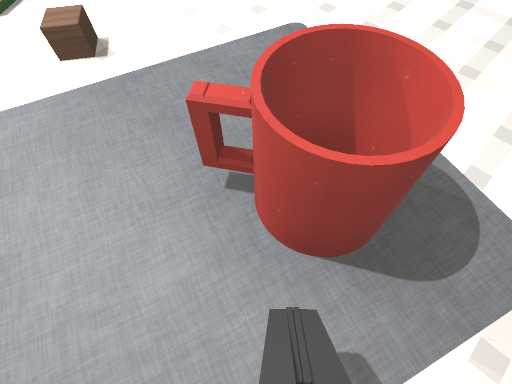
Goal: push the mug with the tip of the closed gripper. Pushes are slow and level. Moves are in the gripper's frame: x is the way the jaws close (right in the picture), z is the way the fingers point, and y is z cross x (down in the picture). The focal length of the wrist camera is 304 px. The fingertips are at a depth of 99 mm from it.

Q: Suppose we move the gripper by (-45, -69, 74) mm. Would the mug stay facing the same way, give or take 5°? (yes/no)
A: no
